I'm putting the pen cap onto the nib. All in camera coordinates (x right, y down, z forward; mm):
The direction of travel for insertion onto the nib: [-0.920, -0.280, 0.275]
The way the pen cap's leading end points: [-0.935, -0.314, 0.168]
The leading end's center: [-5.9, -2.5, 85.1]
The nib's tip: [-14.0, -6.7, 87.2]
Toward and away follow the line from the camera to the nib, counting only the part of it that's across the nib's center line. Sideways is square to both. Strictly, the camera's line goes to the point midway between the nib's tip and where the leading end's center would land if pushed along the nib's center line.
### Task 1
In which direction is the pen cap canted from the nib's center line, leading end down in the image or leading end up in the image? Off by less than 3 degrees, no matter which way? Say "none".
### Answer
none
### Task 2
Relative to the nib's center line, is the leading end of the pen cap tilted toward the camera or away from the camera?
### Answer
Toward
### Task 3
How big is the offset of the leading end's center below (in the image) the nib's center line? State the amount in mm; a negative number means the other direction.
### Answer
2
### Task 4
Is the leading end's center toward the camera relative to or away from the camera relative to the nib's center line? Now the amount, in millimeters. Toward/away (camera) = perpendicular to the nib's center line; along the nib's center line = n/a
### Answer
0 mm
